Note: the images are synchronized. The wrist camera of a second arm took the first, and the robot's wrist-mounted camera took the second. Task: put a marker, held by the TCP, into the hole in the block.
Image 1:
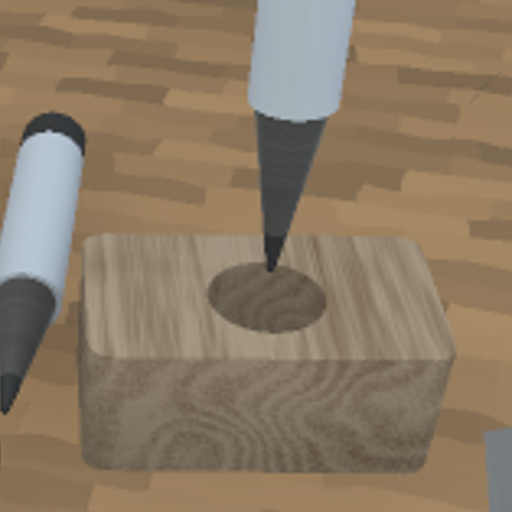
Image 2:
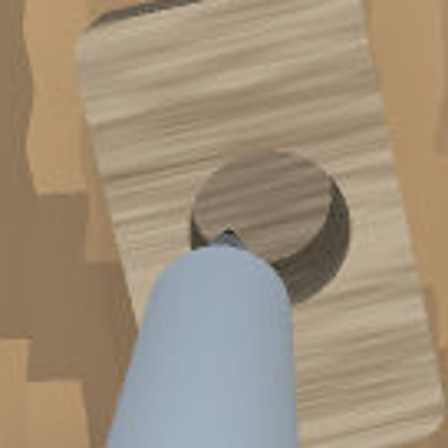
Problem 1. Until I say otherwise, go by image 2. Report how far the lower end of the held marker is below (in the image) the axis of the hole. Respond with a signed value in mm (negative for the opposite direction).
0.1
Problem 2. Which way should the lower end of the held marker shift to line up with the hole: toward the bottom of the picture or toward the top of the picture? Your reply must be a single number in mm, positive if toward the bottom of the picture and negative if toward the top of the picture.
-0.1
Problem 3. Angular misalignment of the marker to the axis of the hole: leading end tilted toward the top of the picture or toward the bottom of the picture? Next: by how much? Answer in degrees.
Up, 1°
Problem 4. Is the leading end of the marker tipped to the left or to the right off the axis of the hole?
Right
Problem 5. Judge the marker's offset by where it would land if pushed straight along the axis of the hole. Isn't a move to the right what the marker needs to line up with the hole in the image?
Yes
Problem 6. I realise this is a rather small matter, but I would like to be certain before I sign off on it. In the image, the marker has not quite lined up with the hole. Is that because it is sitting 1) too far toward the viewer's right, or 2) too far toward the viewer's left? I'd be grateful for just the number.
2
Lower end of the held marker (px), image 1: (270, 270)
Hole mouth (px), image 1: (266, 296)
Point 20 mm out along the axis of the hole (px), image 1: (279, 216)
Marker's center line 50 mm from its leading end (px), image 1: (300, 44)
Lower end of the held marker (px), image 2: (228, 235)
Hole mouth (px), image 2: (270, 230)
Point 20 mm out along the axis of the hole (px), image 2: (278, 263)
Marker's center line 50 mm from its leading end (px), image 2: (215, 347)
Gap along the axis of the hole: 2.5 mm
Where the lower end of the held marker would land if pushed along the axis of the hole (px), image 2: (228, 231)
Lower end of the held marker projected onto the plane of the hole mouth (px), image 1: (268, 279)
